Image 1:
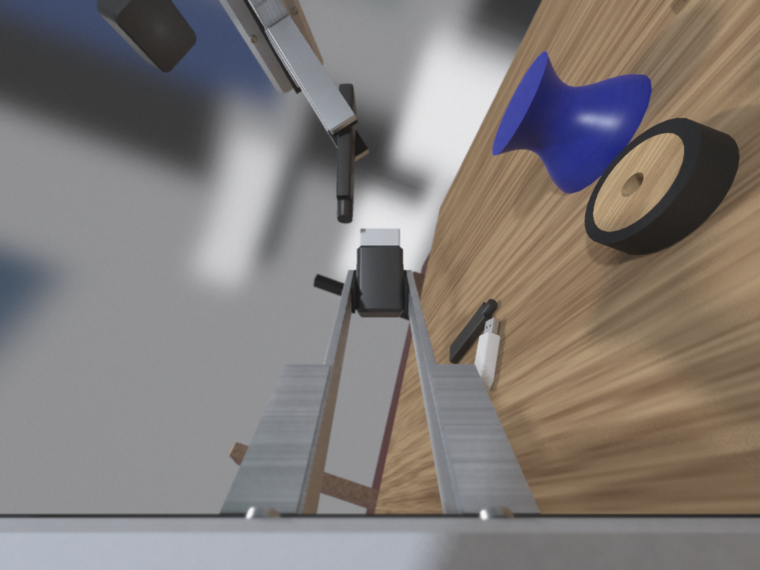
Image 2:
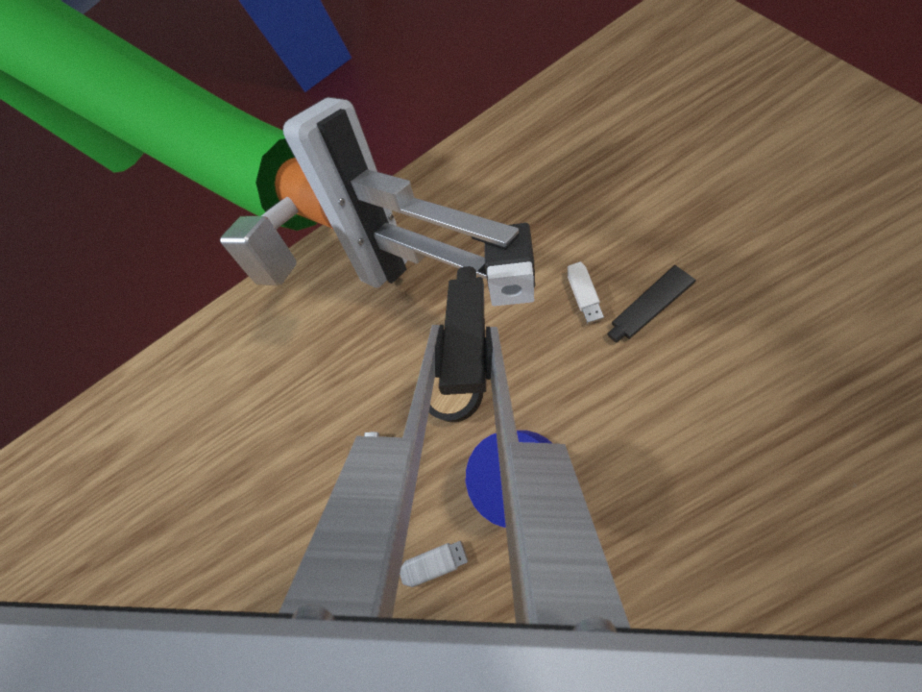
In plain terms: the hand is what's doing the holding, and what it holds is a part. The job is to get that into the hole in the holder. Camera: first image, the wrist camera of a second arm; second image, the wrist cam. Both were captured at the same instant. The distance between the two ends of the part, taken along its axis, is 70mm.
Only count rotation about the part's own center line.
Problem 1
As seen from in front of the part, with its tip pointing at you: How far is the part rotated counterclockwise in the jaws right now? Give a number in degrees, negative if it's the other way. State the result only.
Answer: -10

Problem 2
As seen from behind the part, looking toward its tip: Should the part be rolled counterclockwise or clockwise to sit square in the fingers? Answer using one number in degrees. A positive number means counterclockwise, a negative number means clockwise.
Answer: -10

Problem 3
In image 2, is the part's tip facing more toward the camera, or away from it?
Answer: Away

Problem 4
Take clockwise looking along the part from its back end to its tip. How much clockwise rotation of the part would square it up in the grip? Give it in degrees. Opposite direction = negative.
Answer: 10

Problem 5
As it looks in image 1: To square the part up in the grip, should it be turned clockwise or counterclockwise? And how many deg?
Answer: Counterclockwise, 10 deg
